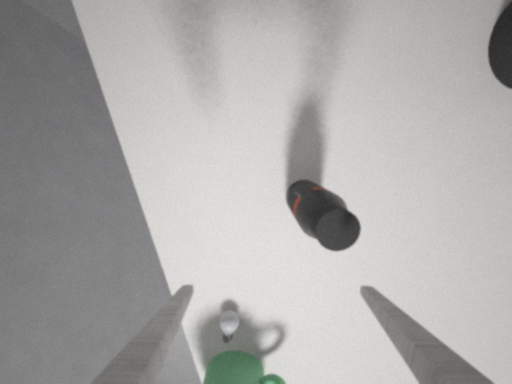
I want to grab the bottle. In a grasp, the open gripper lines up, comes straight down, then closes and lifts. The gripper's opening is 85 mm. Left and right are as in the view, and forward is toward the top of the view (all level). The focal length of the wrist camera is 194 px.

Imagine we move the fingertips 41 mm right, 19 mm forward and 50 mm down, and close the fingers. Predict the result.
It's held firmly, and lifts cleanly.
